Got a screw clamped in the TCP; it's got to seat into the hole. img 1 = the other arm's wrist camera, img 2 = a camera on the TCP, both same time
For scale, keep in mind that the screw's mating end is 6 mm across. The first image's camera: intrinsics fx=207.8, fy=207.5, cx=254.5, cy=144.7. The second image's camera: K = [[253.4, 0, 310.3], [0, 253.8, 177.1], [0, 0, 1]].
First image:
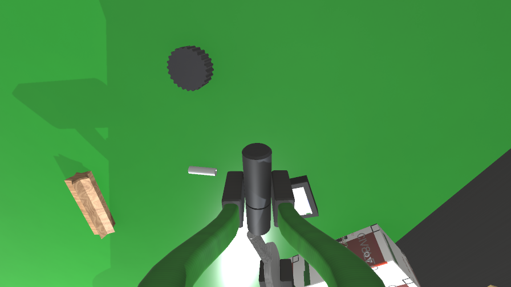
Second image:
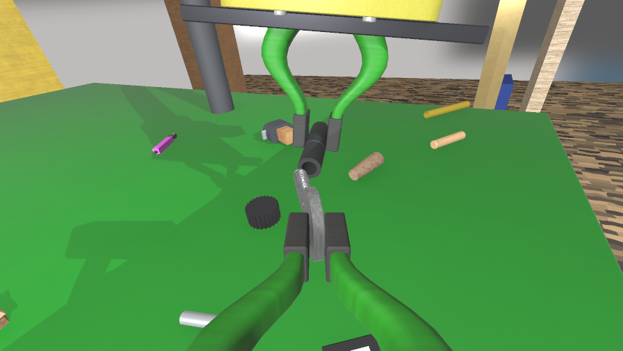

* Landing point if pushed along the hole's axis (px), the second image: (301,167)
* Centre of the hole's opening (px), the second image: (309,168)

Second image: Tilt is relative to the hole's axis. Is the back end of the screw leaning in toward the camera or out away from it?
toward
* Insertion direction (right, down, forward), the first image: [-0.03, -0.86, -0.52]
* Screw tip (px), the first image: (252,233)
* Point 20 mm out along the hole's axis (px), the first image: (259,250)
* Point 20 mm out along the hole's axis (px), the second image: (300,196)
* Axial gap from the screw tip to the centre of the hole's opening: 5.5 mm
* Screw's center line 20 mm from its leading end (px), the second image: (307,203)
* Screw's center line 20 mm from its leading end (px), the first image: (266,256)
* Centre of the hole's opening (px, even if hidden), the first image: (258,225)
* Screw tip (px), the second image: (299,174)
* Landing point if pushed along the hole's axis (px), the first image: (251,225)

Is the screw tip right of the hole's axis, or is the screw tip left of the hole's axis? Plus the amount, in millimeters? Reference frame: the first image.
3.3 mm left

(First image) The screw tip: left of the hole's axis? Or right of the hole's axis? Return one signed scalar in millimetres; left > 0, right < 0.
3.3

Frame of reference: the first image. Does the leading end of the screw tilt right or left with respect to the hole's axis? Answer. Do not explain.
Left

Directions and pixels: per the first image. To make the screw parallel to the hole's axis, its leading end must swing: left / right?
Right
